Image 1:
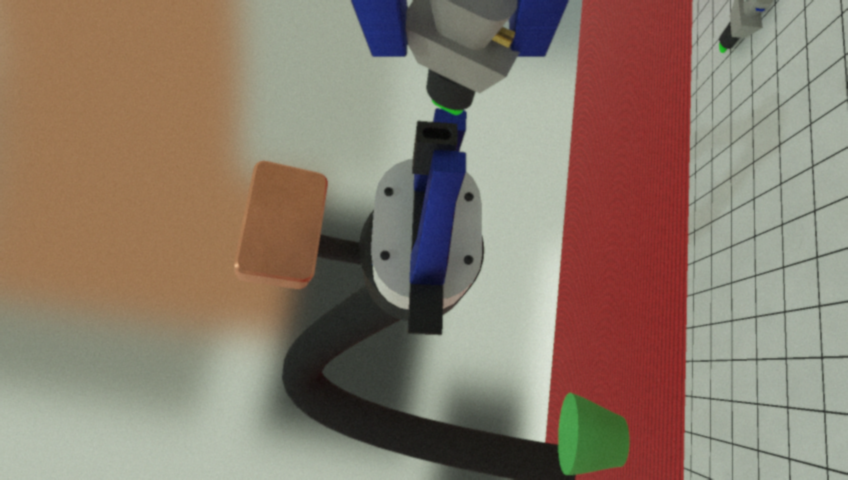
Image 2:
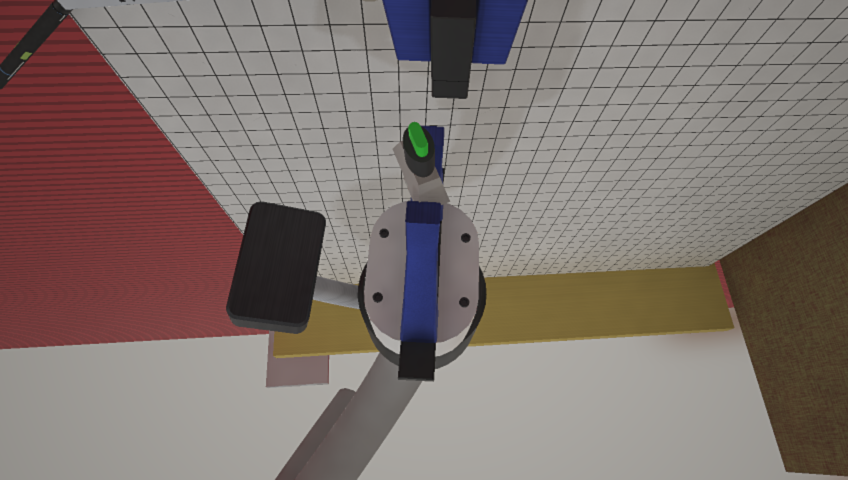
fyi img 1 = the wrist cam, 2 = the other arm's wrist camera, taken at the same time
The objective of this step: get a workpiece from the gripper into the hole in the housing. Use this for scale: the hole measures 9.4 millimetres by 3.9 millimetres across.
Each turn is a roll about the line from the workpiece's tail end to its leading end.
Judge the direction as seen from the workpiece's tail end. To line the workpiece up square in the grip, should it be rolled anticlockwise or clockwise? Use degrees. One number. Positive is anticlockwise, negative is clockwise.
25
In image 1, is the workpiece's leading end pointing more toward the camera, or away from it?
away
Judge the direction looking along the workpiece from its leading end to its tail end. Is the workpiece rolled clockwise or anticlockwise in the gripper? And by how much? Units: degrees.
anticlockwise, 25°
